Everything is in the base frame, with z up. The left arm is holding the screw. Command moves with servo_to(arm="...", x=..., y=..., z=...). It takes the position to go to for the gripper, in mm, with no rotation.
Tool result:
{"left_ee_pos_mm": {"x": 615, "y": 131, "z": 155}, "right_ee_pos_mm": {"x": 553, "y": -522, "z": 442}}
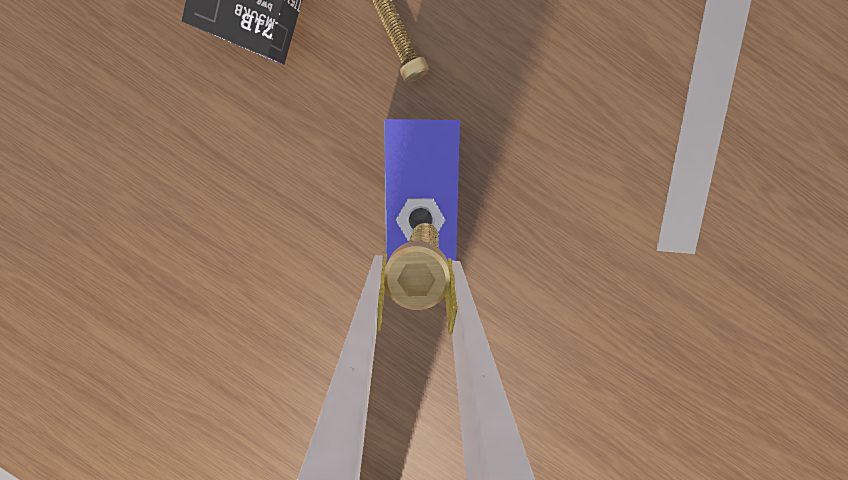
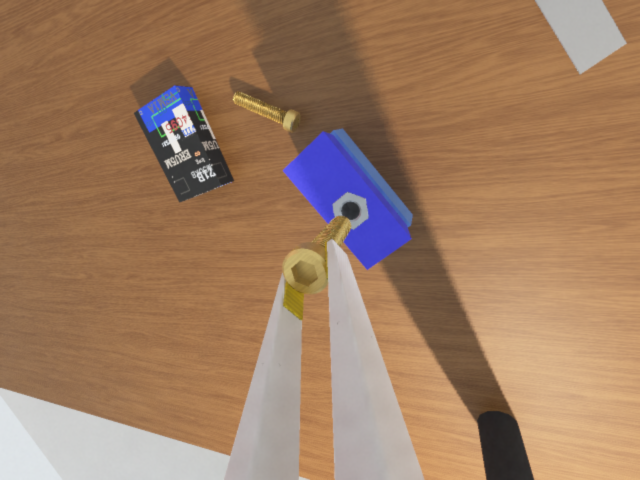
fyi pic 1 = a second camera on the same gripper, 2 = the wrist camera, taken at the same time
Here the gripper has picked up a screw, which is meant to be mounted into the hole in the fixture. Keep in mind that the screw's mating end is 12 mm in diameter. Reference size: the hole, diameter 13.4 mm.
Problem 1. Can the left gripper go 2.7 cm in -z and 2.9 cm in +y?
servo_to(arm="left", x=615, y=160, z=128)
